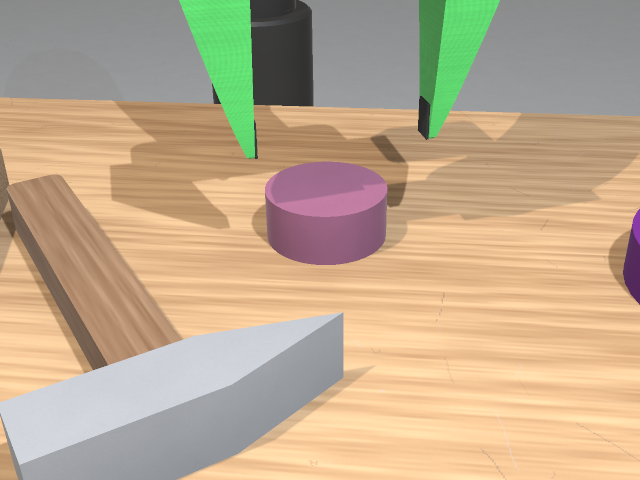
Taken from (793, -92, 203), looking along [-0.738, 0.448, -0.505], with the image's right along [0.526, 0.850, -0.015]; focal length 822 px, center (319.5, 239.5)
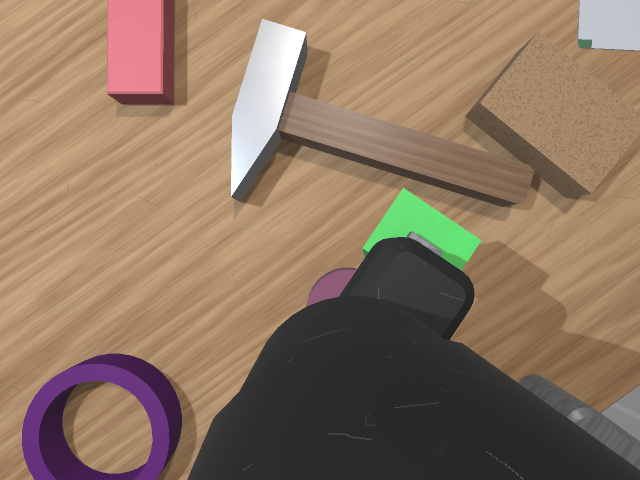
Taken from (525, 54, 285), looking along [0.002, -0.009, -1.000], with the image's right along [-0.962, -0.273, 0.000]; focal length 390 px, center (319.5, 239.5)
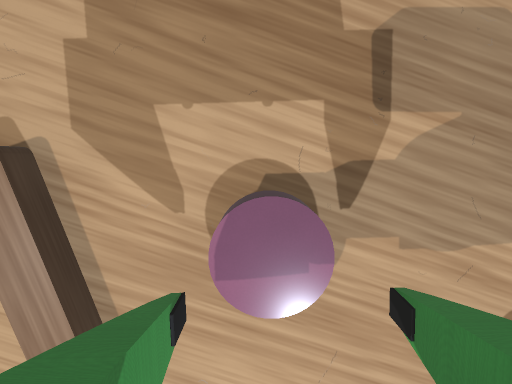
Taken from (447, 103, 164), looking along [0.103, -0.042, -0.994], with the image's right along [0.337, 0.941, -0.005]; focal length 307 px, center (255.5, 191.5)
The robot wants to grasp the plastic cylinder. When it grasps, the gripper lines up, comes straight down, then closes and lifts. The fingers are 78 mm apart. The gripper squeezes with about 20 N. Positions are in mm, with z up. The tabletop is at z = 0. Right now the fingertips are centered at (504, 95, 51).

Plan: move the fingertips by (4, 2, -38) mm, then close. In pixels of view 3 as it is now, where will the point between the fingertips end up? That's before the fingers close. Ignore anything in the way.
(285, 273)

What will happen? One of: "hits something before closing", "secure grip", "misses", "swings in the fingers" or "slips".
secure grip

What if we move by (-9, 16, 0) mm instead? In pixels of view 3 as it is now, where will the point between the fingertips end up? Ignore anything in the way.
(317, 268)

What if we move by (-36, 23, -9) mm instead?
(311, 193)

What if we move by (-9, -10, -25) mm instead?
(254, 267)
